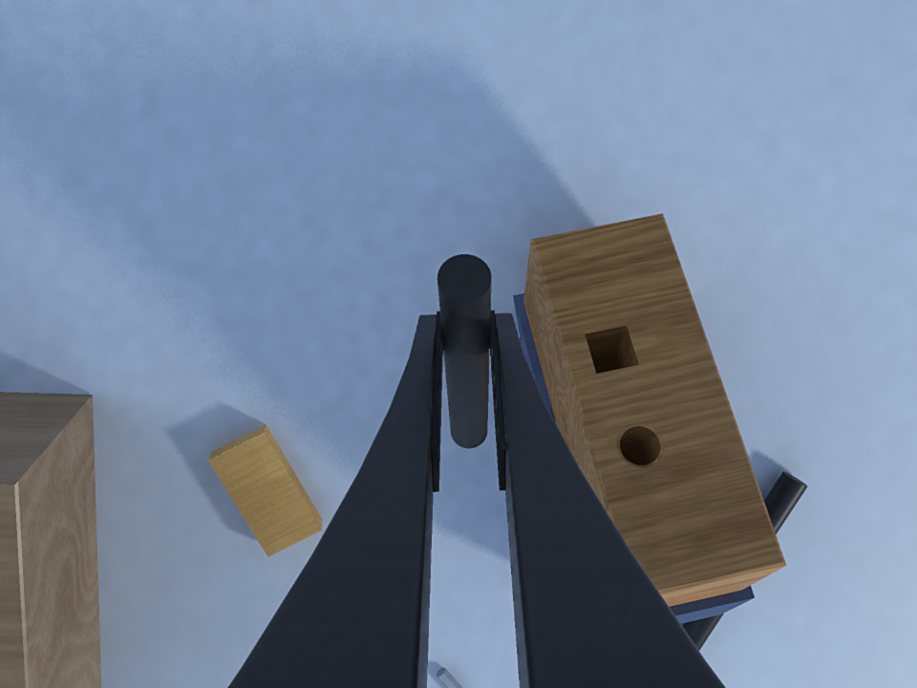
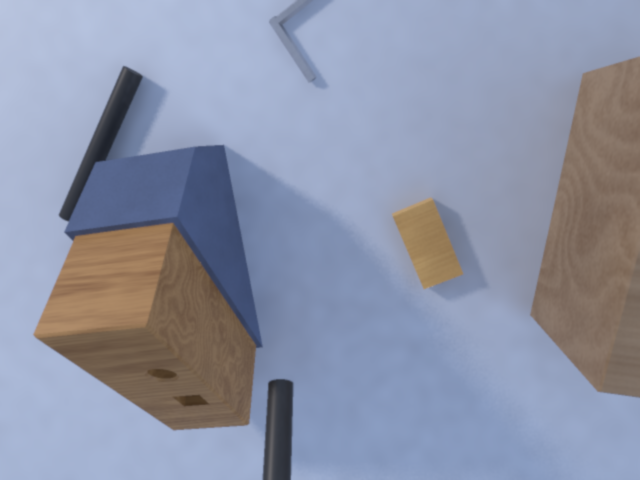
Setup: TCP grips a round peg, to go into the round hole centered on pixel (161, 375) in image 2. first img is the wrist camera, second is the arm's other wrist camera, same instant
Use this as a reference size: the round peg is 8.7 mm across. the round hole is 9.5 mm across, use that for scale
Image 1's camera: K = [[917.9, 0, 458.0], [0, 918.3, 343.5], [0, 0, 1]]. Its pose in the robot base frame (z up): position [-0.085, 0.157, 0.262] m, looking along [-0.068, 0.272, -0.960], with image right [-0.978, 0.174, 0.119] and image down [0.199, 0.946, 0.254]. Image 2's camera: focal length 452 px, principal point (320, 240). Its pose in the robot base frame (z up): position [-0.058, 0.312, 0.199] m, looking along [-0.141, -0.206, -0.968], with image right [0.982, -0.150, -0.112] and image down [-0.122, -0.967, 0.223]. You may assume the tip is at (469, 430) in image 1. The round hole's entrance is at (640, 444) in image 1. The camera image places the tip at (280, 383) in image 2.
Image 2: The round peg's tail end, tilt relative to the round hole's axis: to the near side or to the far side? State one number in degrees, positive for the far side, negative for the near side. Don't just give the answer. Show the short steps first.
Tip at (280, 383)
20 mm back along its center line: (278, 446)
If it were straight, that would be at (277, 445)
The difference has a component of 0.4 px to the far side
At about 0.97 px/mm, that's 0.4 / 0.97 = 0.4 mm
Its tail end leans asin(0.4 / 20) = 1° that way, so its tip points to the near side
Answer: +1
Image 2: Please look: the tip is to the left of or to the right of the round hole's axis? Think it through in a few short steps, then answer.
Tip at (280, 383), round hole at (161, 375)
Gap along the axis ≈ 1.4 mm
Pushed straight in, it lands at (281, 379)
Its miss has a component of 119.0 px right
Scale that way ≈ 2.99 px/mm
Offset = 119.0 / 2.99 = 39.8 mm
Answer: right
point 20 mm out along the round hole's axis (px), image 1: (656, 417)
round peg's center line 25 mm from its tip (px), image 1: (467, 391)
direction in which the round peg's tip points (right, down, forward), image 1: [0.02, 0.41, 0.91]
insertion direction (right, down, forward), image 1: [0.02, 0.39, 0.92]
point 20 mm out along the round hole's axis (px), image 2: (147, 438)
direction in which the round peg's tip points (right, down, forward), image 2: [-0.01, -0.79, 0.61]
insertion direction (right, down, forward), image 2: [-0.01, -0.78, 0.63]
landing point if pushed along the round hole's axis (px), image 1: (469, 432)
